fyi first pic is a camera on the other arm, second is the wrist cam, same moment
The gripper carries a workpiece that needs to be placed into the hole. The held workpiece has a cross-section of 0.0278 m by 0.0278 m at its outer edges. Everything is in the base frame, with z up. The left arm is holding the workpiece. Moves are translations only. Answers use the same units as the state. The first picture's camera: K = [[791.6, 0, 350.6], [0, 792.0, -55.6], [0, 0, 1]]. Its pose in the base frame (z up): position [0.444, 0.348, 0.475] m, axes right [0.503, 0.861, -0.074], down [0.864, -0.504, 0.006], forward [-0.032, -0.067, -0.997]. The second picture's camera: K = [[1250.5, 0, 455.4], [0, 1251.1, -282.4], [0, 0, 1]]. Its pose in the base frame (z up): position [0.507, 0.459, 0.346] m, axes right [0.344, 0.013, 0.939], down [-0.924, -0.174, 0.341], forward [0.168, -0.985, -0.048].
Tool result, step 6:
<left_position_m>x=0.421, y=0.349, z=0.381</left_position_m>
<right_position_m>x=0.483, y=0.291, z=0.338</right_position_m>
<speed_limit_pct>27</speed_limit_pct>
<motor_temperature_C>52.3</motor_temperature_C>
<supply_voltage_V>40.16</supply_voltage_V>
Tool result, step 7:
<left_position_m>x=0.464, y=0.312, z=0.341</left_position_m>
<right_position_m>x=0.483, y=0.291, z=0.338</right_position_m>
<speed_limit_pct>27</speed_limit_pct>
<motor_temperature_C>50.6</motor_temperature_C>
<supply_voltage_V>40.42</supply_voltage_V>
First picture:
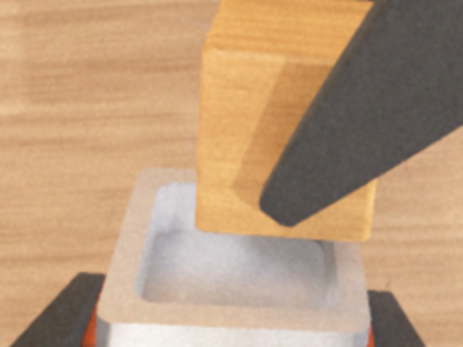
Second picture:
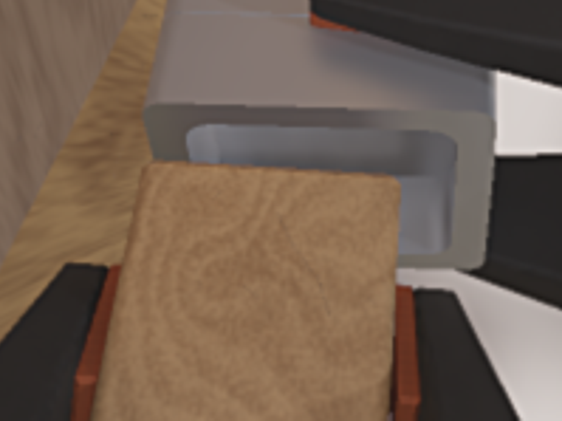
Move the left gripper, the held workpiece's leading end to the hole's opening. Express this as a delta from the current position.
x=0.003, y=-0.010, z=0.004

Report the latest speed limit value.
27%

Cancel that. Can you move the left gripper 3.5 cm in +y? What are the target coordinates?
x=0.464, y=0.347, z=0.341
